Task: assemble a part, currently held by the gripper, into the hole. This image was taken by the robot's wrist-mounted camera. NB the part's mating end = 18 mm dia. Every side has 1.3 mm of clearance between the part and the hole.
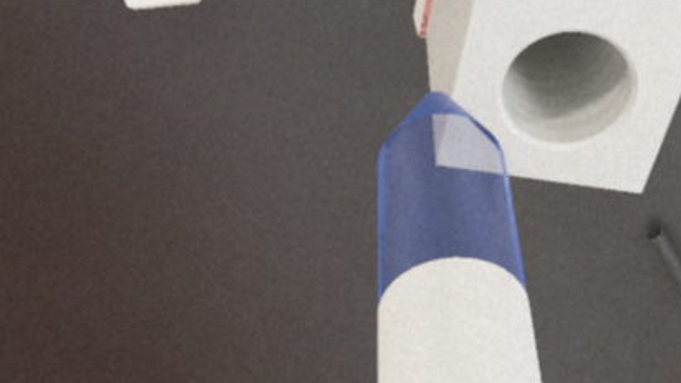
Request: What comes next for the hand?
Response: Shift the part 20 mm right and 3 mm away from the camera. Then slide it straight in.

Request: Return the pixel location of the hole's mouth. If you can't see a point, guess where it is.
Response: (567, 92)

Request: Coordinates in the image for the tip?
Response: (437, 103)

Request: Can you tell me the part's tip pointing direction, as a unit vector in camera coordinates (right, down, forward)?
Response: [-0.15, -0.67, 0.73]

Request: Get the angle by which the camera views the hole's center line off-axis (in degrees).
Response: 34.0

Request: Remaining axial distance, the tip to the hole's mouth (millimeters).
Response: 1 mm

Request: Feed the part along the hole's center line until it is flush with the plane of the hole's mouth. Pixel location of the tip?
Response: (436, 99)

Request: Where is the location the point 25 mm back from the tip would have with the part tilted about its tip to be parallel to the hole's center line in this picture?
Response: (445, 206)
